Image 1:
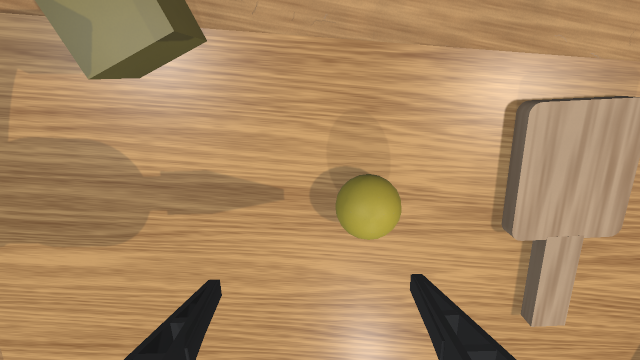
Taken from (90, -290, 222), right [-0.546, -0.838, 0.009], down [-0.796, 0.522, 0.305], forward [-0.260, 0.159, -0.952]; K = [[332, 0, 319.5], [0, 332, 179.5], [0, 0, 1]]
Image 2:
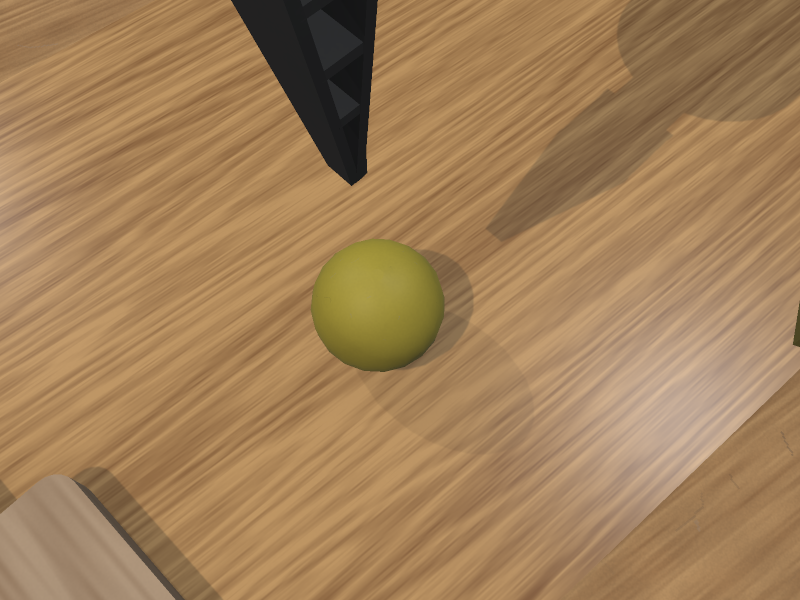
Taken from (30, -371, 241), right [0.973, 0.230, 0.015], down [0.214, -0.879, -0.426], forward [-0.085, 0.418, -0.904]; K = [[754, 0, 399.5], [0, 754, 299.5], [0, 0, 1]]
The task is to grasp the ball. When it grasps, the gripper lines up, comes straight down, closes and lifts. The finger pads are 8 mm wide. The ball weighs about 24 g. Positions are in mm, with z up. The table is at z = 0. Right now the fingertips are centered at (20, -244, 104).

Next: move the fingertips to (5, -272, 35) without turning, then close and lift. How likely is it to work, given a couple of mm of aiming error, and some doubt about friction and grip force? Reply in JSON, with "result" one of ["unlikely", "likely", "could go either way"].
{"result": "could go either way"}

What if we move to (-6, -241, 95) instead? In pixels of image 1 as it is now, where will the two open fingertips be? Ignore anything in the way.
(257, 317) and (427, 312)

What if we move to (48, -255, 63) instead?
(226, 188) and (383, 184)

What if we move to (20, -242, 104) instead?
(217, 289) and (406, 284)

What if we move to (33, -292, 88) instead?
(300, 191) and (484, 186)

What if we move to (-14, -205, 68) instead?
(222, 324) and (361, 320)

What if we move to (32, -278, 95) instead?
(273, 215) and (463, 210)

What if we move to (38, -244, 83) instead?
(208, 232) and (379, 227)
